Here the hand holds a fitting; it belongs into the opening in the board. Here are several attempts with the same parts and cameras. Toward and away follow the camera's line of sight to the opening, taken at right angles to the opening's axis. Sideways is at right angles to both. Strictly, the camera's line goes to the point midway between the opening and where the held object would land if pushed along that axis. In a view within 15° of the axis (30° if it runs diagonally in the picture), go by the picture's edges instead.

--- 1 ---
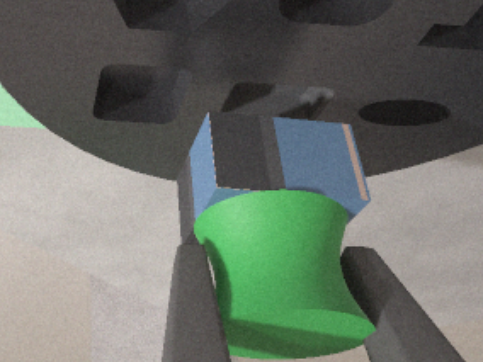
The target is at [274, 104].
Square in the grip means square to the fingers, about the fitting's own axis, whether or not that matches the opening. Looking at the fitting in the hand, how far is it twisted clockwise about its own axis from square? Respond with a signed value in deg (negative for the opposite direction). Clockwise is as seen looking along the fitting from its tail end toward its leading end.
4
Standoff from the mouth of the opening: 8 mm

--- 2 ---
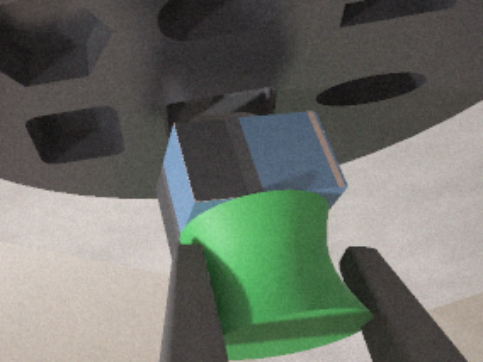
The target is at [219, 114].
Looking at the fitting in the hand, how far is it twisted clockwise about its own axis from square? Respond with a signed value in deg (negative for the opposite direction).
0
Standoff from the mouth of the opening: 1 mm

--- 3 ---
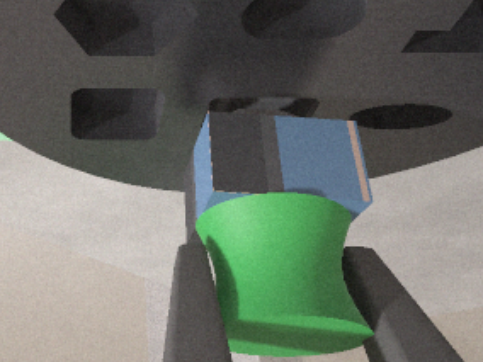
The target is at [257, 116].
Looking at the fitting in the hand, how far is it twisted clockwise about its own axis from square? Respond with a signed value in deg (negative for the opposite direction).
0
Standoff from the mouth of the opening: 2 mm

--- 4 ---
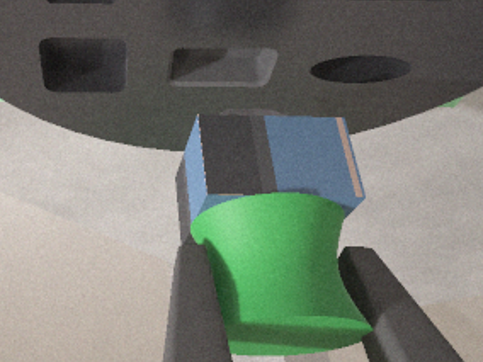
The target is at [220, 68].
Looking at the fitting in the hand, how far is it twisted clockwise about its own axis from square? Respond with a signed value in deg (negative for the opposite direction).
0
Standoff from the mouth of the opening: 16 mm

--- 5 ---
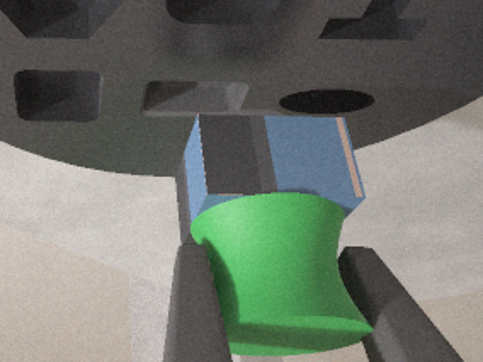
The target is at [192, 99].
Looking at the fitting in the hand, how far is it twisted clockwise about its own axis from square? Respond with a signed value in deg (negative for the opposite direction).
0
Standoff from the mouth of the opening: 10 mm

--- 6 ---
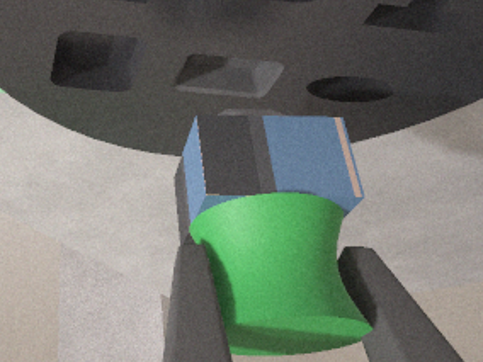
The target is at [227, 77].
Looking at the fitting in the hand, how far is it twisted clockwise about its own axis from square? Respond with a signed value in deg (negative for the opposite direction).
0
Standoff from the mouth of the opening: 17 mm

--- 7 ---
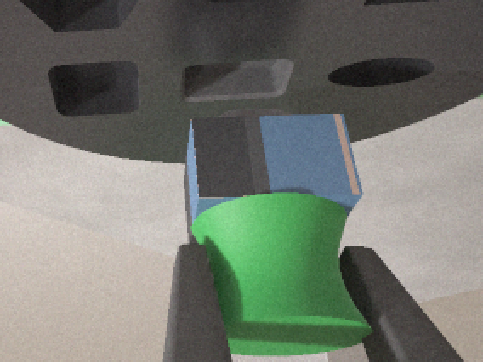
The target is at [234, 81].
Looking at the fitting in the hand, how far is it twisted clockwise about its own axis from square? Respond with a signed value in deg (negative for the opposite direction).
-7
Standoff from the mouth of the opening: 11 mm
